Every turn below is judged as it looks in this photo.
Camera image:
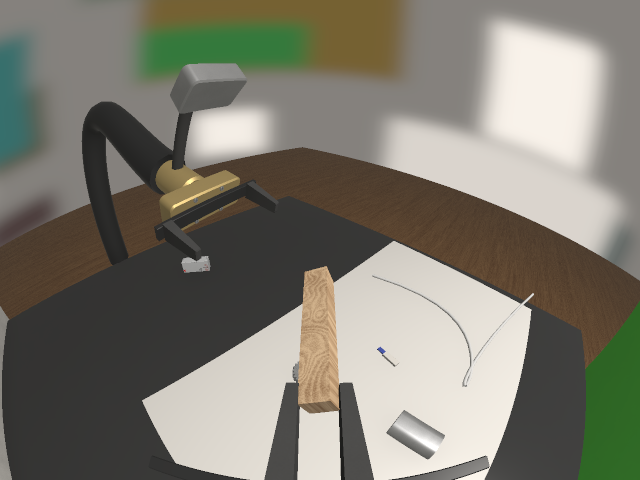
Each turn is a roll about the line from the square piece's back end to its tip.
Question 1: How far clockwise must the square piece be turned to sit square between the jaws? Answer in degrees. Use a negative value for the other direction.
19.6
